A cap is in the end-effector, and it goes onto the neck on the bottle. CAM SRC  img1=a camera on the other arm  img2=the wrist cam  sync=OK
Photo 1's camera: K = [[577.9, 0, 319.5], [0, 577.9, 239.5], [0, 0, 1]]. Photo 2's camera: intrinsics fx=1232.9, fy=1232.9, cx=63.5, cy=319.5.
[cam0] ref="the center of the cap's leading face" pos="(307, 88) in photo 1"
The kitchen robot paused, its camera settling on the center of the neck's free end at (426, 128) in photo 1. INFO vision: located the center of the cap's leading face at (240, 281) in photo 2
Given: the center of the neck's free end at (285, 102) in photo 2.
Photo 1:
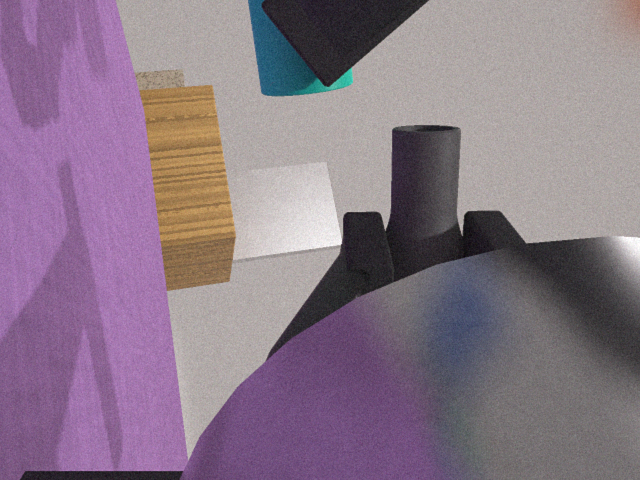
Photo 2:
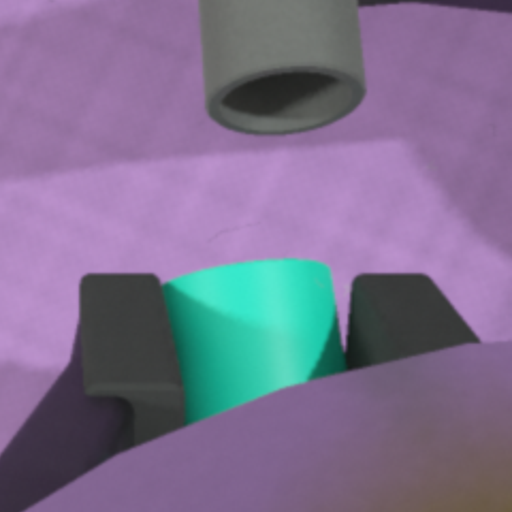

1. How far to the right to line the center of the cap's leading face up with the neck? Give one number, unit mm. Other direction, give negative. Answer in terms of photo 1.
28.4
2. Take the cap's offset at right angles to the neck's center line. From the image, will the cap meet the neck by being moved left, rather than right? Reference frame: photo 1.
No
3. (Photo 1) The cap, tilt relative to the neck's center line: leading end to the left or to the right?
right
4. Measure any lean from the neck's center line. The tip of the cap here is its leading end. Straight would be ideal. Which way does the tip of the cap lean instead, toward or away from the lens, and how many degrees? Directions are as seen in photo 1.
Away from the lens, 6°
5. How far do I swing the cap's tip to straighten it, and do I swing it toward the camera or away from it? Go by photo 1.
6°, toward the camera
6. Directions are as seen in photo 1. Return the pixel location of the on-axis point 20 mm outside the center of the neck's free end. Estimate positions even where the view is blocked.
(429, 40)
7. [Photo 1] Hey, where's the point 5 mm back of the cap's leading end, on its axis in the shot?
(304, 66)
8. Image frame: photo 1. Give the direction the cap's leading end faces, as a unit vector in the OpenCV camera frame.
[0.11, 0.92, 0.37]
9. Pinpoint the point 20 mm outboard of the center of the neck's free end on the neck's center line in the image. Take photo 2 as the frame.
(301, 287)
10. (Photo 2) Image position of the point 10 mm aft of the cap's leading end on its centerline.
(252, 361)
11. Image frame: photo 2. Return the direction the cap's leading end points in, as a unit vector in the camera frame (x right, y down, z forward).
[-0.11, -0.97, 0.19]
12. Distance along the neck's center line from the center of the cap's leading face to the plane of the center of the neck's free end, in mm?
9.9 mm
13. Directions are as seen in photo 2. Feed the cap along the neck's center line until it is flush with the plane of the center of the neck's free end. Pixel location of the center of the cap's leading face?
(234, 206)
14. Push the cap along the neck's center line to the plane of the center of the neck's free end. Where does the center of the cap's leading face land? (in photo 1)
(308, 130)
